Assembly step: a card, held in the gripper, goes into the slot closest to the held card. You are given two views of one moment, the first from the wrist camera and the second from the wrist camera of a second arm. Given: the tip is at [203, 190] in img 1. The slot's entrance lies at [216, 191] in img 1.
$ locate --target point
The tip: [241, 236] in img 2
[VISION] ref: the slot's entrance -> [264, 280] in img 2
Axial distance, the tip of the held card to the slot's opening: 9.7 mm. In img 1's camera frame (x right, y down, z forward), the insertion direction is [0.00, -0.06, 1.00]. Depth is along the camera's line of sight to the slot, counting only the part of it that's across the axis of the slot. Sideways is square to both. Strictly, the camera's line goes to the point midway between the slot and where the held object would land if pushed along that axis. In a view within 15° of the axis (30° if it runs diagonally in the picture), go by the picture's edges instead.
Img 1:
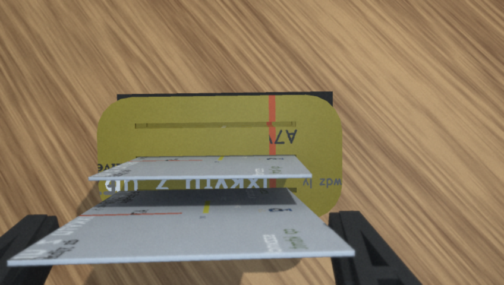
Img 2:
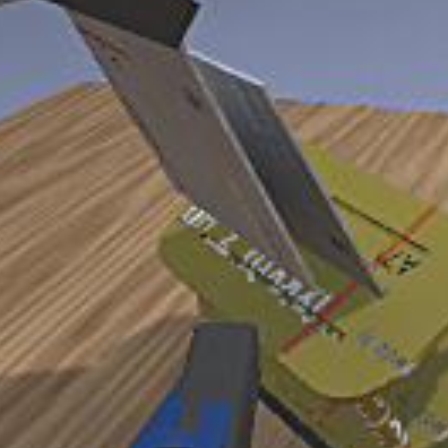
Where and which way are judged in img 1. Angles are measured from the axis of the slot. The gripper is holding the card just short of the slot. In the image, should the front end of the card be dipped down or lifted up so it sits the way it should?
up
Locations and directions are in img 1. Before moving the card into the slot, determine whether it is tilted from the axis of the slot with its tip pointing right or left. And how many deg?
Left, 4°
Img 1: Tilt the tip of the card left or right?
Right
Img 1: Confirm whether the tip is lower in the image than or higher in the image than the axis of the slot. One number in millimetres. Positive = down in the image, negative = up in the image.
-1.7
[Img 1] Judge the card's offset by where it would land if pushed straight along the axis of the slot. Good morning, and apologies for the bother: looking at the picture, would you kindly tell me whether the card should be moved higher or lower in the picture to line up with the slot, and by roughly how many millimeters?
Lower, by 1.7 mm
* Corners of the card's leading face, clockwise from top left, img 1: [123, 190], [282, 187], [282, 190], [123, 193]
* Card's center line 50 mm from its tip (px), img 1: [195, 217]
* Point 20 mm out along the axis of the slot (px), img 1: [211, 201]
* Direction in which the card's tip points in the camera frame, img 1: [-0.06, -0.03, 1.00]
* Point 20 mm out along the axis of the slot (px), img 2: [219, 212]
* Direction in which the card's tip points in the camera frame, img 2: [0.32, 0.77, 0.55]
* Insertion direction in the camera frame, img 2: [0.38, 0.77, 0.51]
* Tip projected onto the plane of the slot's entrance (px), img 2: [262, 268]
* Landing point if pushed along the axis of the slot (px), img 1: [206, 186]
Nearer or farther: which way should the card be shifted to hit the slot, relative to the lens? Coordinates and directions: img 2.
Nearer
